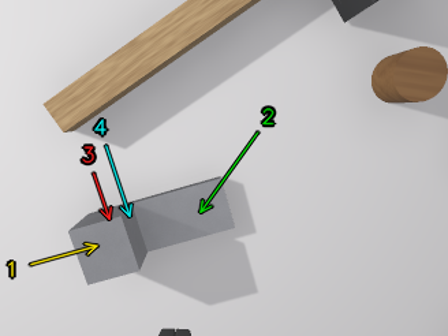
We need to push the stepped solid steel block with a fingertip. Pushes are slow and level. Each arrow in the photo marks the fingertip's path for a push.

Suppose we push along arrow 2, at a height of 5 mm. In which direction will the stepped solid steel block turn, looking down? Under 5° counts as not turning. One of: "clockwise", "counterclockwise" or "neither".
clockwise
